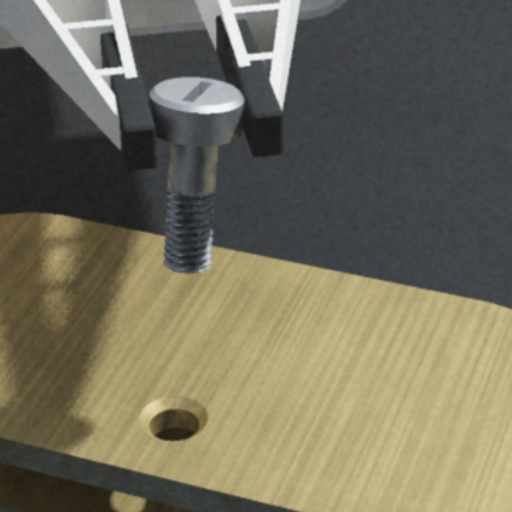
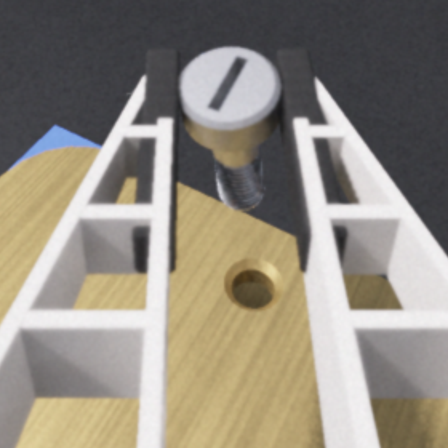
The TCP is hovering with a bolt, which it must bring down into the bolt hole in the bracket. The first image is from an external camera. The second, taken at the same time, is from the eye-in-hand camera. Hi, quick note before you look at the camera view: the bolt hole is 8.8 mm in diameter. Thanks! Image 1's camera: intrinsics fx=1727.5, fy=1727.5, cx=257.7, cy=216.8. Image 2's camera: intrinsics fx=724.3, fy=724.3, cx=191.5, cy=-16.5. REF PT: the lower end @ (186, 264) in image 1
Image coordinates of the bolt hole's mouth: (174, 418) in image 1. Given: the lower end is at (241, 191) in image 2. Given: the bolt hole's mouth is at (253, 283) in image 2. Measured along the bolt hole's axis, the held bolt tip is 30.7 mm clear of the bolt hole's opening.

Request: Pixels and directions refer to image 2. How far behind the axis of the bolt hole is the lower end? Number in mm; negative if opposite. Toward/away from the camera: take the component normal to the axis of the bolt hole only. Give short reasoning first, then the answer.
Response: Image 2: lower end at (241, 191), bolt hole at (253, 283)
Image 1: lower end at (186, 264), bolt hole at (174, 418)
Let g be the gap along the axis, d the offset away from image 2's camera, and s the offset to the right in image 2
s ≈ -3.3 mm
In image 2 it looks 14.6 mm out along the axis: 0.56 g + 0.83 d + 0.02 s = 14.6
In image 1 it looks 25.2 mm out along the axis: 0.76 g - 0.66 d = 25.2
Solving: g = 30.6 mm, d = -3.0 mm
=> -3.0
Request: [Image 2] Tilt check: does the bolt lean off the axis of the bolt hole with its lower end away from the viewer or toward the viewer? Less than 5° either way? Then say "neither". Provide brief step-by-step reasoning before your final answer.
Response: If it were straight, the bolt would be seen about 40° from end-on
It's seen about 30° from end-on
Its rear end leans 40 - 30 = 10° toward the viewer, so its lower end points away from the viewer
=> away
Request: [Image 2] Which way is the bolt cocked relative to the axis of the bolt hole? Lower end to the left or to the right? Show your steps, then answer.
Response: Lower end at (241, 191)
30 mm back along its center line: (228, 84)
If it were straight, that would be at (249, 58)
The difference has a component of 18.5 px to the left
At about 6.72 px/mm, that's 18.5 / 6.72 = 2.8 mm
Its rear end leans asin(2.8 / 30) = 5° that way, so its lower end points to the right
=> right
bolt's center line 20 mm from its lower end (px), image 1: (193, 152)
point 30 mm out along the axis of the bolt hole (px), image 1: (167, 280)
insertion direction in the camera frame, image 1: [0.01, 0.83, 0.56]
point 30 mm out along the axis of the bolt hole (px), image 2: (261, 182)
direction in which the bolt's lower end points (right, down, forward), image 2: [0.11, 0.72, 0.69]
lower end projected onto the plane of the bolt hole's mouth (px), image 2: (235, 295)
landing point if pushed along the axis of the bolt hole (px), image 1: (192, 406)
